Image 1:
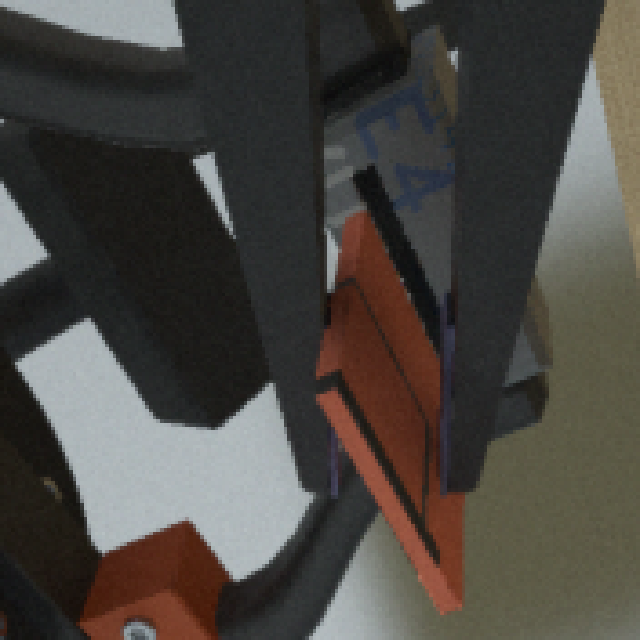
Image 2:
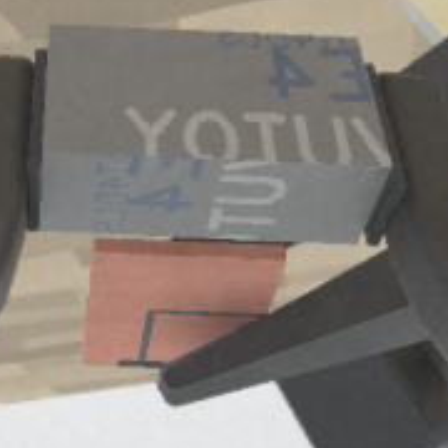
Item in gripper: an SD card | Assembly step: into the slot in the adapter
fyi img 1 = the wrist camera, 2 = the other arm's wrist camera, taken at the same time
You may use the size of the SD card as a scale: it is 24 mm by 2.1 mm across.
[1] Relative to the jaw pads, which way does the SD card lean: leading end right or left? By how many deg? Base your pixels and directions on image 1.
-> Right, 3°

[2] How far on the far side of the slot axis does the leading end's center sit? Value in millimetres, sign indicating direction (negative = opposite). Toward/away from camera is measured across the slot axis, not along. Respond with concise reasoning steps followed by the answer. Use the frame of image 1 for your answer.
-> Image 1: leading end at (409,323), slot at (412,277)
Image 2: leading end at (190,248), slot at (192,192)
Let g be the gap along the axis, d the offset away from image 1's camera, and s the offset to the right in image 1
s ≈ 0.1 mm
In image 1 it looks 4.3 mm out along the axis: 0.42 g + 0.91 d = 4.3
In image 2 it looks 1.2 mm across the axis (right is positive): -0.71 d - 0.71 s = 1.2
Solving: g = 14.1 mm, d = -1.8 mm
=> -1.8

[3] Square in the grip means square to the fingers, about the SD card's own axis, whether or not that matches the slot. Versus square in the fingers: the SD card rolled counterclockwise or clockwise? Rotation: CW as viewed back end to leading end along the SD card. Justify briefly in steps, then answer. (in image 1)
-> Across its leading end, its midline runs from (400,327) to (419,319)
Square in the fingers, that would run from (399,323) to (420,324)
So it's rolled about 26° counterclockwise
=> Counterclockwise

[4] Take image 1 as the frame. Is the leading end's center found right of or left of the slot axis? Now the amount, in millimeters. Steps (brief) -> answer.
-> Leading end at (409,323), slot at (412,277)
Gap along the axis ≈ 14.1 mm
Pushed straight in, it lands at (415,261)
Its miss has a component of 1.2 px right
Scale that way ≈ 9.09 px/mm
Offset = 1.2 / 9.09 = 0.1 mm
=> Right, 0.1 mm

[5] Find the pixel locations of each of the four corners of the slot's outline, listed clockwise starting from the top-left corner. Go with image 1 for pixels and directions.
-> (351,176), (373,164), (467,366), (446,375)

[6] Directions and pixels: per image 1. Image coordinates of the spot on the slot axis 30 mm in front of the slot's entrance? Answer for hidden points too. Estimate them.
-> (399,424)

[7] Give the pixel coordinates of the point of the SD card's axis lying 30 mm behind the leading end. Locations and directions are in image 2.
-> (165,355)

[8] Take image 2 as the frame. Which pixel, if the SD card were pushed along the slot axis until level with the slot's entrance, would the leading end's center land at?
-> (204,185)
